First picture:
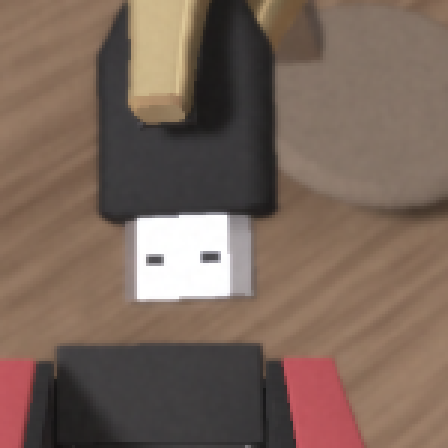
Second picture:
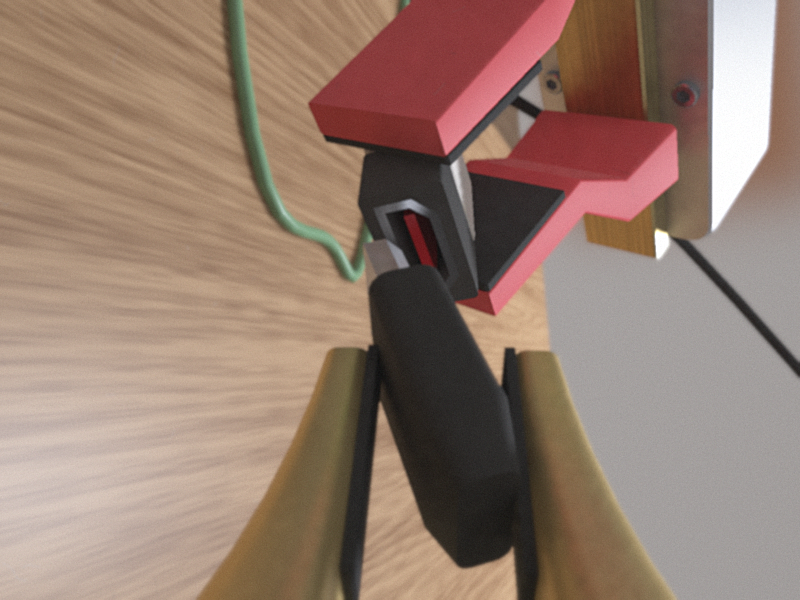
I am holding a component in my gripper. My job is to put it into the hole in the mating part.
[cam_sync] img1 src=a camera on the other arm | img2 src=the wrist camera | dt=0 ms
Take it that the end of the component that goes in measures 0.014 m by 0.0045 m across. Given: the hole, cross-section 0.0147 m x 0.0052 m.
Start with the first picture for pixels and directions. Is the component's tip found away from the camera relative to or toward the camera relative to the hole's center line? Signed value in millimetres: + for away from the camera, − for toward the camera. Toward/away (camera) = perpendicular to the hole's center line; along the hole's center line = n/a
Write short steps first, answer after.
The first picture: tip at x=188, y=300, hole at x=159, y=365
The second picture: tip at x=384, y=285, hole at x=421, y=251
Let g be the gap along the axis, d the offset away from the first picture's camera, and s the offset to the right in the first picture
s ≈ 3.2 mm
In the first picture it looks 6.8 mm out along the axis: 0.93 g - 0.37 d = 6.8
In the second picture it looks -4.4 mm across the axis (right is positive): -0.96 d - 0.28 s = -4.4
Solving: g = 8.8 mm, d = 3.7 mm
Final answer: 3.7
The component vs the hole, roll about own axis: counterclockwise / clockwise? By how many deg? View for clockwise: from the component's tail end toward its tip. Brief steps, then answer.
Across its tip, its midline runs from x=126, y=303 to x=252, y=297
Matched to the hole, that would run from x=123, y=301 to x=253, y=299
So it's rolled about 16° clockwise
Final answer: Clockwise, 16 degrees
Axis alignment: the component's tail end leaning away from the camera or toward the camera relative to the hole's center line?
Toward
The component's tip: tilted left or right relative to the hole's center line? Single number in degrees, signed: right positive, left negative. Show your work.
Tip at x=188, y=300
10 mm back along its center line: x=187, y=208
If it were straight, that would be at x=187, y=218
The difference has a component of 0.3 px left
At about 9.08 px/mm, that's 0.3 / 9.08 = 0.0 mm
Its tail end leans asin(0.0 / 10) = 0° that way
Final answer: 0
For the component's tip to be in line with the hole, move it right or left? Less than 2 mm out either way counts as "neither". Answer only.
Left
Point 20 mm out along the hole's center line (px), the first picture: x=158, y=193
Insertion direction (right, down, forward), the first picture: [0.01, 0.87, -0.49]
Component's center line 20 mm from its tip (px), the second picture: x=436, y=405
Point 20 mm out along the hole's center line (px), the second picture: x=418, y=369
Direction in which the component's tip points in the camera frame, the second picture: [-0.27, -0.61, 0.74]
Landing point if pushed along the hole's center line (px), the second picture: x=387, y=239
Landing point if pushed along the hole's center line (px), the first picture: x=190, y=377
